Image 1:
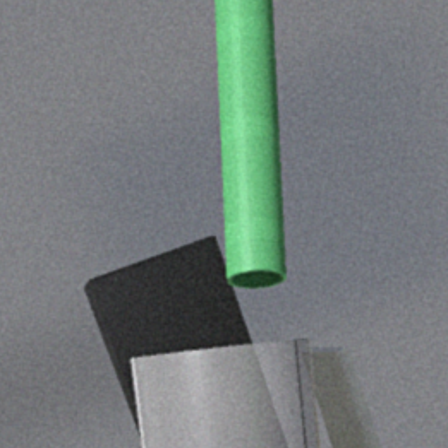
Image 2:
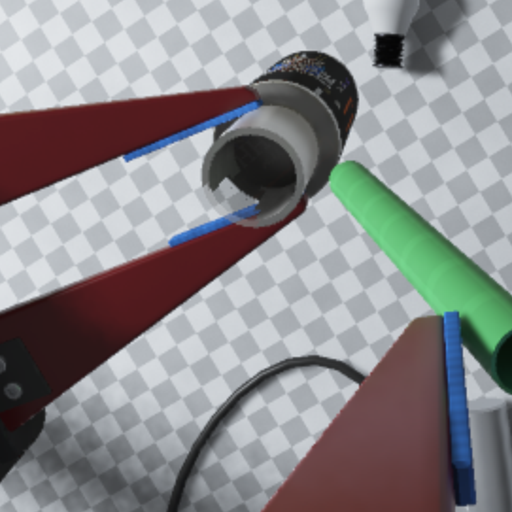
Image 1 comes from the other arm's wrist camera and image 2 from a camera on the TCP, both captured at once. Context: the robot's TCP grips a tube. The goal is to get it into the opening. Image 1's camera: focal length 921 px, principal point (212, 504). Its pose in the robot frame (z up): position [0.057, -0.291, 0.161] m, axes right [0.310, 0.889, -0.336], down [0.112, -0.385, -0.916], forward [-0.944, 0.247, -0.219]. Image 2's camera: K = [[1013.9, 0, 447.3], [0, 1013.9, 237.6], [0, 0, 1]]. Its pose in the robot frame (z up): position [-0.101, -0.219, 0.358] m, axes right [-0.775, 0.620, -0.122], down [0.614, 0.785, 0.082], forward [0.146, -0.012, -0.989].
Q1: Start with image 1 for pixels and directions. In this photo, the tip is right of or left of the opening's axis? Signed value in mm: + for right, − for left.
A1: +6

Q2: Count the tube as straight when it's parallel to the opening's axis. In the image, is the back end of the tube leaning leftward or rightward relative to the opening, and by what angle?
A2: Rightward, 3°

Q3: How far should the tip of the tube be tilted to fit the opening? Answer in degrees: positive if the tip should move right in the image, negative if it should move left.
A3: +3°

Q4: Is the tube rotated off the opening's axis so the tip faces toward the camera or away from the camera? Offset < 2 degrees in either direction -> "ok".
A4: Toward

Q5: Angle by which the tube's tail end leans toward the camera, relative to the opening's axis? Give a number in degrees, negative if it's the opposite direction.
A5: -14

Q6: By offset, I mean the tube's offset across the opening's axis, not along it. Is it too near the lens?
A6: No
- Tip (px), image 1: (256, 279)
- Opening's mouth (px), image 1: (220, 348)
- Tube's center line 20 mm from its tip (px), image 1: (250, 139)
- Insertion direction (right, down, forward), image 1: [0.11, 0.98, 0.15]
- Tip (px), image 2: (349, 180)
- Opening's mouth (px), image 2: (252, 177)
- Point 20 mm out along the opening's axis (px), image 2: (236, 200)
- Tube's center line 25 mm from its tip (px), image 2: (375, 207)
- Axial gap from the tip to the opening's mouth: 9 mm
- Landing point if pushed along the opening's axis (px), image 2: (352, 171)
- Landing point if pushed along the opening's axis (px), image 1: (263, 345)
